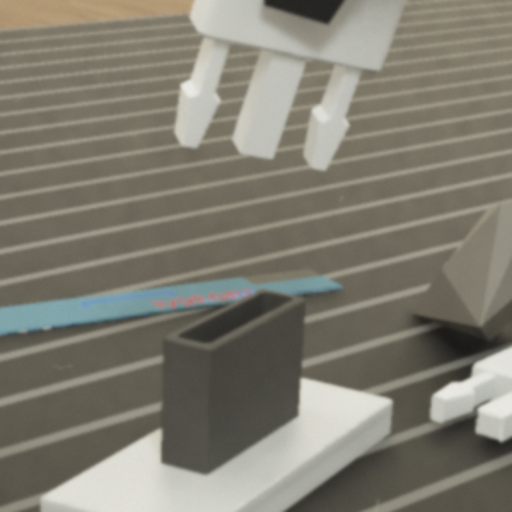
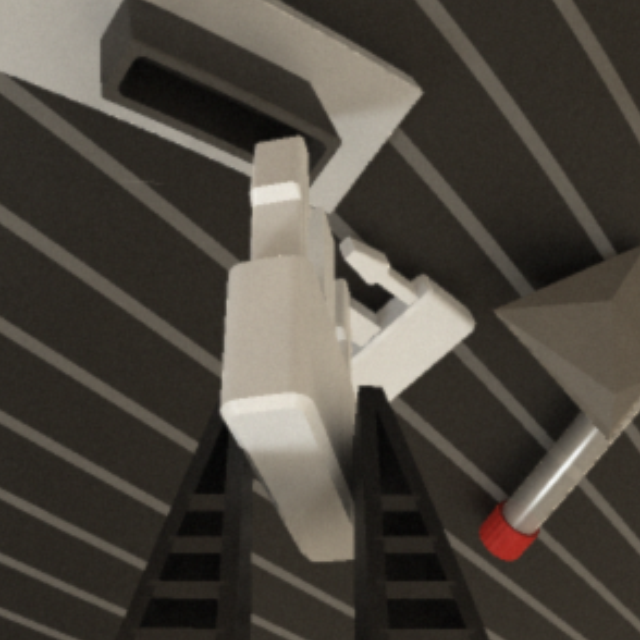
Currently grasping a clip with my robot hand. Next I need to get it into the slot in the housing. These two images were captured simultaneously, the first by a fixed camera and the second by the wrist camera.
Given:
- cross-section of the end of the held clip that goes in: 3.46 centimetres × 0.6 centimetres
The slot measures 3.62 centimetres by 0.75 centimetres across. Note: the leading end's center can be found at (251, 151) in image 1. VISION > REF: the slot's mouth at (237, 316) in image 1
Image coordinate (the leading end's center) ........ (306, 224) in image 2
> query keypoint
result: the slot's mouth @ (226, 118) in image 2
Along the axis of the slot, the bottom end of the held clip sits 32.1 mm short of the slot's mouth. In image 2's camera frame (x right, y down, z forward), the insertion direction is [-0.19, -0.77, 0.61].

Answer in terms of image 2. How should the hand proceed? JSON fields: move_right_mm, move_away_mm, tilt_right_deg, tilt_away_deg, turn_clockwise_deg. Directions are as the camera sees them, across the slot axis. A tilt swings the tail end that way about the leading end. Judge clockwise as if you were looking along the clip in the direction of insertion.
{"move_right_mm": -5.9, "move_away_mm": -3.7, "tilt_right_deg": 14, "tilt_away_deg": -11, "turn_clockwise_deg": -42}
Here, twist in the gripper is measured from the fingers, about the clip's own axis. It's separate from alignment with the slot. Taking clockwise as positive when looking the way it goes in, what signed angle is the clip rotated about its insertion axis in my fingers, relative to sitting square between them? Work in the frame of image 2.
-12.8°
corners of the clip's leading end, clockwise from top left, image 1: (174, 131), (317, 156), (327, 170), (181, 145)
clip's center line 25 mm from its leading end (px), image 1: (290, 34)
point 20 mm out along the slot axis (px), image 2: (243, 174)
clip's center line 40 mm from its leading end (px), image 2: (306, 489)
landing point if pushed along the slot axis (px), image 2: (267, 125)
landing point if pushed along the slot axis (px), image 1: (245, 306)
